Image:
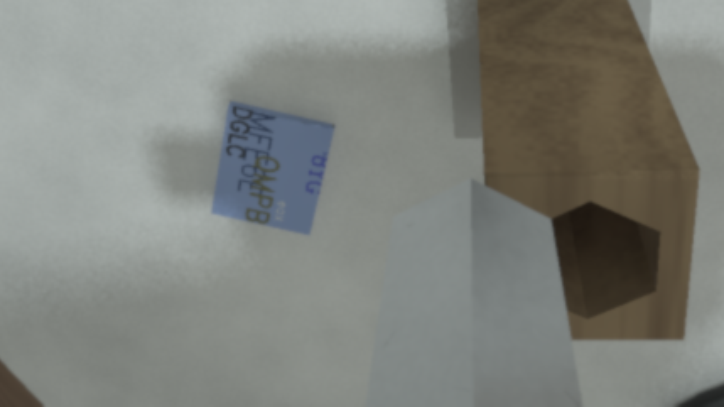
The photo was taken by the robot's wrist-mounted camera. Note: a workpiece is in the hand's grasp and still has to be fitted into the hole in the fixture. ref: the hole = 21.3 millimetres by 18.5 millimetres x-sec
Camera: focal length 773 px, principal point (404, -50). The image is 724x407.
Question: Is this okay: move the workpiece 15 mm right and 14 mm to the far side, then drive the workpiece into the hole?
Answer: No. Tilt the workpiece's rear end 7° to the far side, pivoting on its tip. Then make that move, and push it straight in.
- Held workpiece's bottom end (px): (471, 256)
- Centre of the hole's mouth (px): (588, 262)
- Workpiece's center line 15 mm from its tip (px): (472, 357)
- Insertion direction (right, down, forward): [0.07, -0.40, 0.91]
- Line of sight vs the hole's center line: 46°
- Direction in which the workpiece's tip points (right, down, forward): [0.08, -0.28, 0.96]
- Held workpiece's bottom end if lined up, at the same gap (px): (603, 338)
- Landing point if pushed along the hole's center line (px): (470, 186)
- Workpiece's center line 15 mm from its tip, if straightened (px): (473, 371)
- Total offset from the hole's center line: 20 mm
